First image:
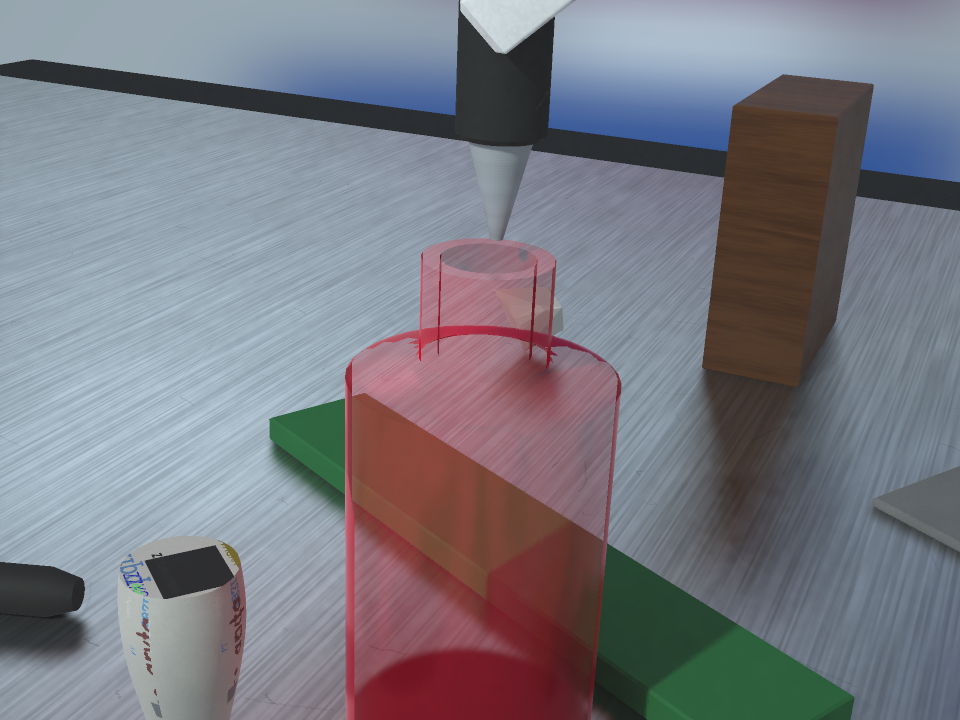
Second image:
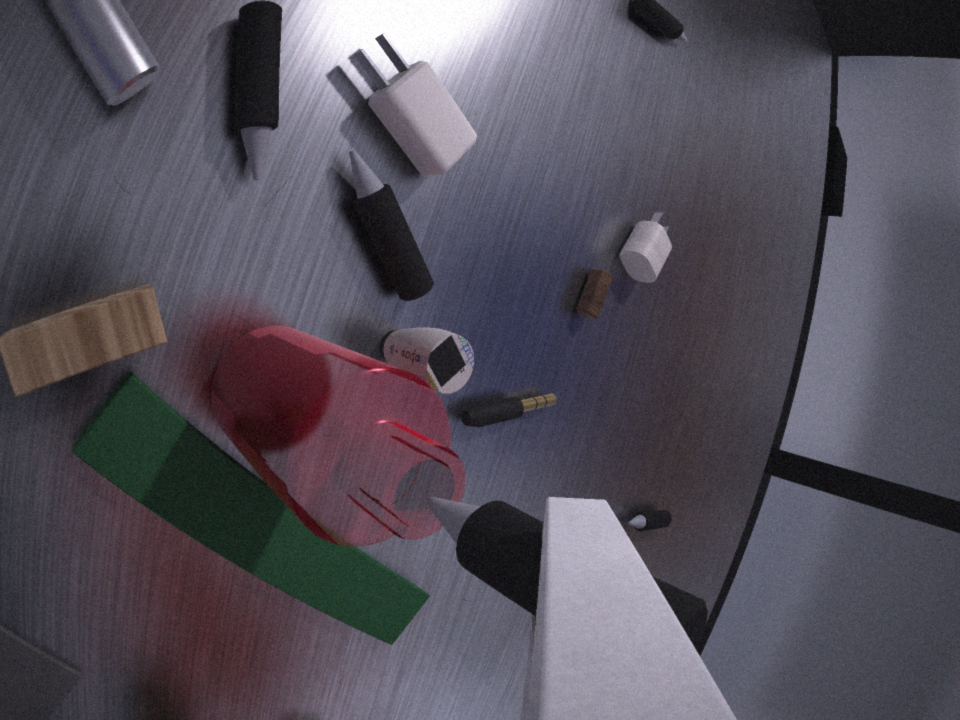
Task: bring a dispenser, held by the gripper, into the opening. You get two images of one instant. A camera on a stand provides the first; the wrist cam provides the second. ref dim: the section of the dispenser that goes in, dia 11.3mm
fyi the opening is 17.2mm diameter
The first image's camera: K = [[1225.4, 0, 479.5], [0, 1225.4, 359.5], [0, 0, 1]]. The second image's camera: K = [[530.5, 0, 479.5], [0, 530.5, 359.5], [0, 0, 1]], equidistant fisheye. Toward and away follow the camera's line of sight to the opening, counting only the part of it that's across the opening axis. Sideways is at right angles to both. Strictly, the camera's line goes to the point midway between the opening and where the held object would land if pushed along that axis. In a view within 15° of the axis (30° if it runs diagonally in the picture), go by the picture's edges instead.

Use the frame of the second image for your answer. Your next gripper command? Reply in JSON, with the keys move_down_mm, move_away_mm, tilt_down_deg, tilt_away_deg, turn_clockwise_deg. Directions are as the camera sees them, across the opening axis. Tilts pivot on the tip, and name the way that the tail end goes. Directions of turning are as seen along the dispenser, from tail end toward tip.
{"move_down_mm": -0.8, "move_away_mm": 0.9, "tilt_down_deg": 0, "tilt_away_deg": 0, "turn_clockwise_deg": 0}
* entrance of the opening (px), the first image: (488, 258)
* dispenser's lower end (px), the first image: (496, 238)
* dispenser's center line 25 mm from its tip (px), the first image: (503, 95)
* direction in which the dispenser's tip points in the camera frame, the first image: [-0.04, 0.92, 0.38]
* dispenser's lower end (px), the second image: (430, 501)
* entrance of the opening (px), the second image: (425, 493)
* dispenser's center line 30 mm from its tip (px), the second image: (526, 560)
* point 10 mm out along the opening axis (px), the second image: (452, 510)
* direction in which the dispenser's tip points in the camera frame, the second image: [-0.66, -0.19, 0.73]
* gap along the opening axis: 4 mm
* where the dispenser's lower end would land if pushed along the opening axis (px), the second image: (421, 495)
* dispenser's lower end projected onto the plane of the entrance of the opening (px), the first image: (495, 258)
